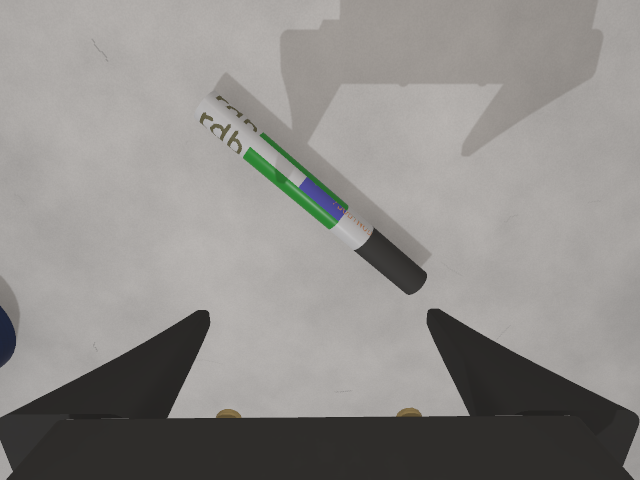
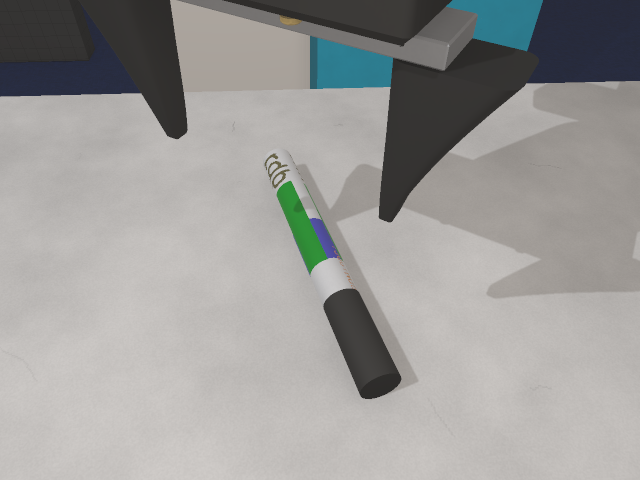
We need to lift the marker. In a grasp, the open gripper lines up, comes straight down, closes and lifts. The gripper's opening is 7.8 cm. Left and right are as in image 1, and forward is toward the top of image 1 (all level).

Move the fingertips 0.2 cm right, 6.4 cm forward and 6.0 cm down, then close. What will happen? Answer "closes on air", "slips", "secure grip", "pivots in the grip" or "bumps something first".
bumps something first

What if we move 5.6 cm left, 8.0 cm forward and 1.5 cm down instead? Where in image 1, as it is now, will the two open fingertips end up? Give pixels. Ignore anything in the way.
[25, 77] and [266, 77]

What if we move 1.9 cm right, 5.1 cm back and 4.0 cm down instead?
[279, 362] and [429, 361]

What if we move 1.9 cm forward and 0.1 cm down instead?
[205, 267] and [431, 265]

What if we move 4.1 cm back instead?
[220, 407] and [416, 406]

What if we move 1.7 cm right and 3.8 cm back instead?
[262, 400] and [459, 399]

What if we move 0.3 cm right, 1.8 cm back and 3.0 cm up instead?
[196, 426] and [462, 424]
